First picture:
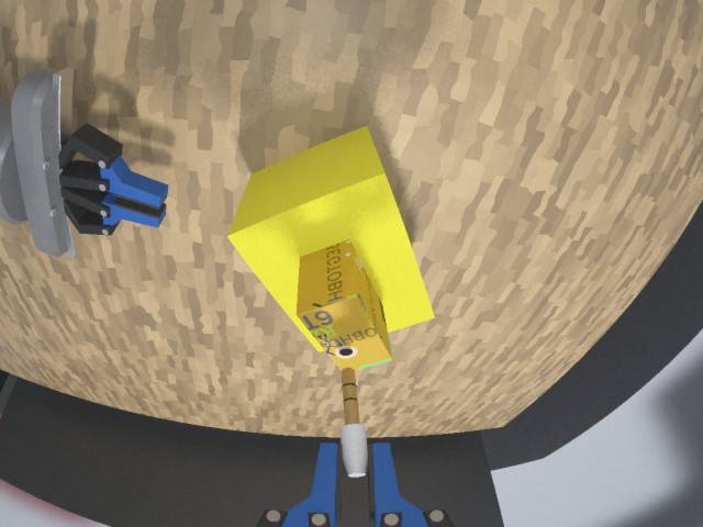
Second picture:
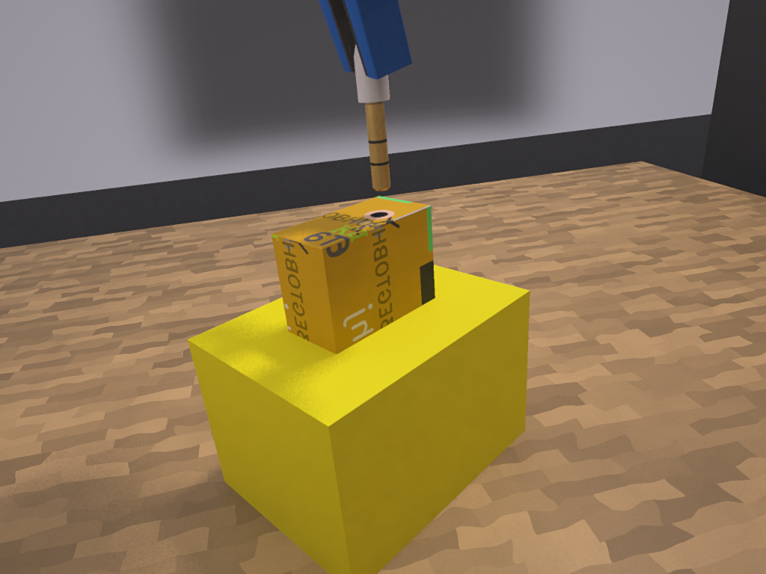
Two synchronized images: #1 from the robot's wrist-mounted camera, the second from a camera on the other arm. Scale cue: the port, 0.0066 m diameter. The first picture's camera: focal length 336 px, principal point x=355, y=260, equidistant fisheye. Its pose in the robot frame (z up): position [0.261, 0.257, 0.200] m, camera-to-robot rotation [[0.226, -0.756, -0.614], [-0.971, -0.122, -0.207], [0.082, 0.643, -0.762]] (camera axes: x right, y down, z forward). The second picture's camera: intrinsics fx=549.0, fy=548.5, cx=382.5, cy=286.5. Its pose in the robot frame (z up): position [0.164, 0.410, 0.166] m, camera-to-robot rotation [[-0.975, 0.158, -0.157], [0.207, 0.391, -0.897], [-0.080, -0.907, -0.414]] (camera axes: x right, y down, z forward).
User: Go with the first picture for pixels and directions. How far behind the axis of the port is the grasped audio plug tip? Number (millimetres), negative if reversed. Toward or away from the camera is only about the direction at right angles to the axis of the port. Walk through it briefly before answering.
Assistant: The first picture: leading end at x=347, y=369, port at x=346, y=352
The second picture: leading end at x=381, y=189, port at x=379, y=214
Let g be the gap along the axis, d the offset away from the first picture's camera, and s the offset to the right in the first picture
s ≈ 0.1 mm
In the first picture it looks 8.4 mm out along the axis: 0.83 g + 0.56 d = 8.4
In the second picture it looks 1.7 mm across the axis (right is positive): 0.91 d - 0.42 s = 1.7
Solving: g = 8.8 mm, d = 1.9 mm
Final answer: 1.9
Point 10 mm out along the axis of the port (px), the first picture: x=347, y=369
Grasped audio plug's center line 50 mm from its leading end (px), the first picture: x=356, y=473
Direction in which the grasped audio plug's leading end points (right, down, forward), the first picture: [-0.08, -0.64, 0.77]
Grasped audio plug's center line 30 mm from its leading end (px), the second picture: x=374, y=100
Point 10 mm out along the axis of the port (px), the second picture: x=377, y=187
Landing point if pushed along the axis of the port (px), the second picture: x=383, y=213
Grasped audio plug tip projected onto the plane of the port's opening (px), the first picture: x=346, y=354
